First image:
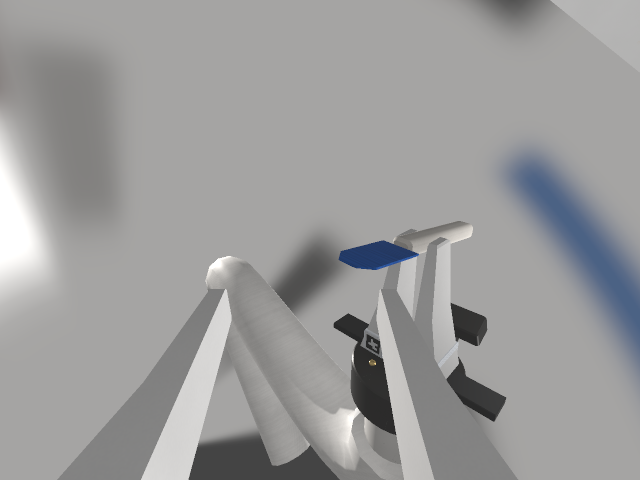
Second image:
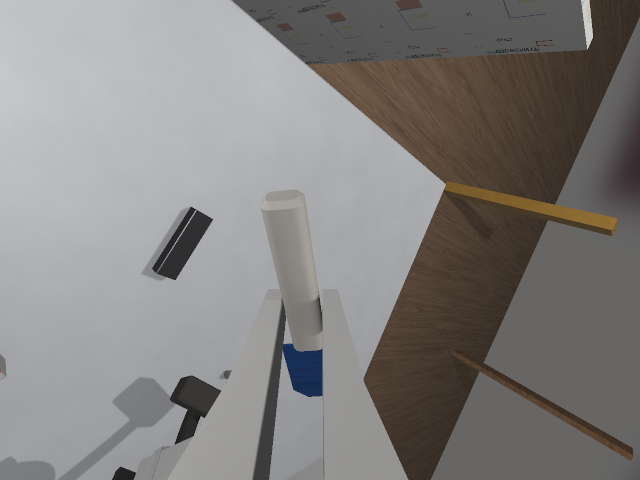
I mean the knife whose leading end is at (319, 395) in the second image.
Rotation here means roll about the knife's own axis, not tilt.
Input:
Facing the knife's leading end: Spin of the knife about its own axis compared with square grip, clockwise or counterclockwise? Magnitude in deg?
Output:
clockwise, 0.3°
